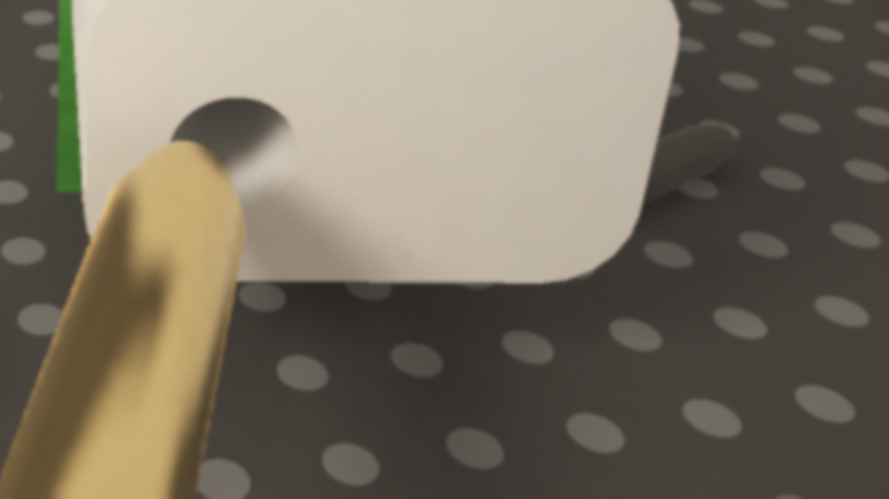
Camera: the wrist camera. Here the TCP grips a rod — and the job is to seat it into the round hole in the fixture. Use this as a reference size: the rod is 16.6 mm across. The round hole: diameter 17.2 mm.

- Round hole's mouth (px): [232, 154]
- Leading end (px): [186, 179]
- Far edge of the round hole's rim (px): [244, 207]
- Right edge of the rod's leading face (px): [229, 175]
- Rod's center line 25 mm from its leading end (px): [152, 300]
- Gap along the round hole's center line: 9.2 mm
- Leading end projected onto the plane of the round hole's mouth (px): [178, 141]
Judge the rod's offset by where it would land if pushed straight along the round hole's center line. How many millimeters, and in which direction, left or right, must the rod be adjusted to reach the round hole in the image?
6.4 mm, right
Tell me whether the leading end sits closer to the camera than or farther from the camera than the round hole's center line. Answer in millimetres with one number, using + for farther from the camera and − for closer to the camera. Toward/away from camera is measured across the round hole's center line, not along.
-3.7
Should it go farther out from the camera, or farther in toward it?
Farther out from the camera, 3.7 mm.
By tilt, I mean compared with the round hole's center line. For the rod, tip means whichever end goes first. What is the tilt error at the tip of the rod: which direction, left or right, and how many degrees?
Right, 14°
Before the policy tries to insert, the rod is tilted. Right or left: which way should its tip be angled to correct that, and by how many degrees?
Left, 14 degrees
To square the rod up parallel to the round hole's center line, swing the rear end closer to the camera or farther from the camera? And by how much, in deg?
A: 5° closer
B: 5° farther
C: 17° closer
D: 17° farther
B
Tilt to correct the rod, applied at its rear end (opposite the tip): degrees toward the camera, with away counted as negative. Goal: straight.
-5°
